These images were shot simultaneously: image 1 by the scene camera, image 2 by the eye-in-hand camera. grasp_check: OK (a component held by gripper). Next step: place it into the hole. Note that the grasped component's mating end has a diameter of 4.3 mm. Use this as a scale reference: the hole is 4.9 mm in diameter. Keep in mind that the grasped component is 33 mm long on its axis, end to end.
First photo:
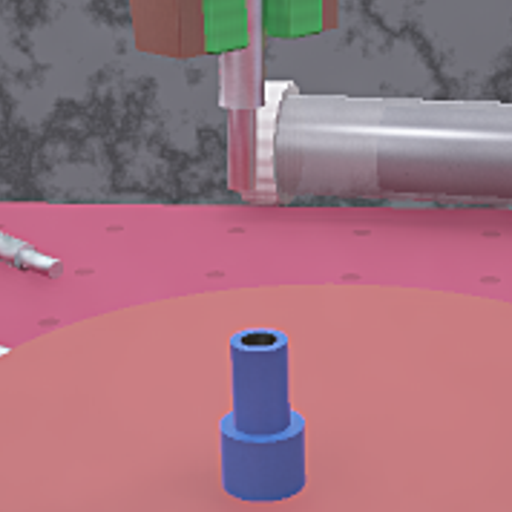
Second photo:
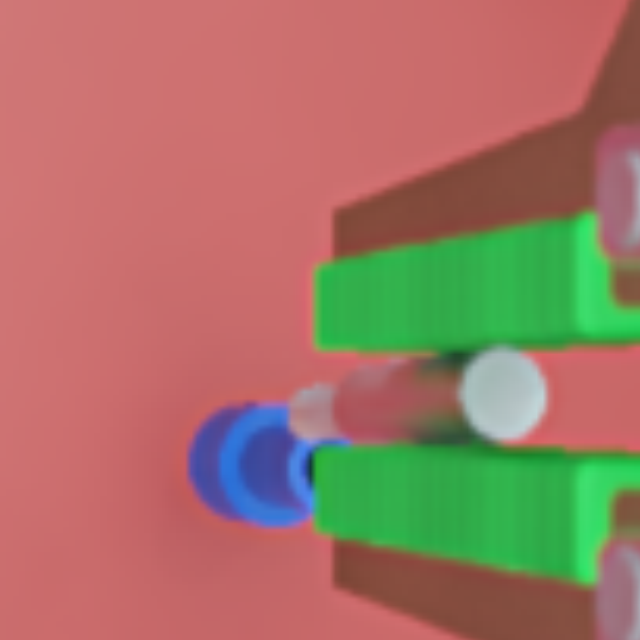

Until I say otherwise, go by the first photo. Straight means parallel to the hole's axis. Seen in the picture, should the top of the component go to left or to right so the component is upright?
left

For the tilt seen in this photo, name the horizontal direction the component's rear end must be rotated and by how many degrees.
Left, 2°

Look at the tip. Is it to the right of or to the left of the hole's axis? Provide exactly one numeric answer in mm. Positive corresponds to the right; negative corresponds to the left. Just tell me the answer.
-2

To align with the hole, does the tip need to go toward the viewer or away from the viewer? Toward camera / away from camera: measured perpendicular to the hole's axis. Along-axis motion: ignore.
toward

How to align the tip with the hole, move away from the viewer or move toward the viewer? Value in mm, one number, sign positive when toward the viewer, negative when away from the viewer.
11
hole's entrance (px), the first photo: (259, 339)
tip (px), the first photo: (241, 187)
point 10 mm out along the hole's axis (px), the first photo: (256, 272)
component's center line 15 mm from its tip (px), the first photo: (242, 82)
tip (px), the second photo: (310, 414)
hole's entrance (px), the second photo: (330, 469)
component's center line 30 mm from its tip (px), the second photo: (483, 396)
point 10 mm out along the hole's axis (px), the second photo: (376, 473)
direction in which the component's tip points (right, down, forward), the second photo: [-0.23, 0.05, 0.97]
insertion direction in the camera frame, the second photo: [-0.23, 0.00, 0.97]
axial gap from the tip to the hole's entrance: 19 mm
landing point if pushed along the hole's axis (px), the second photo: (230, 413)
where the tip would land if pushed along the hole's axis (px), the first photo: (246, 311)
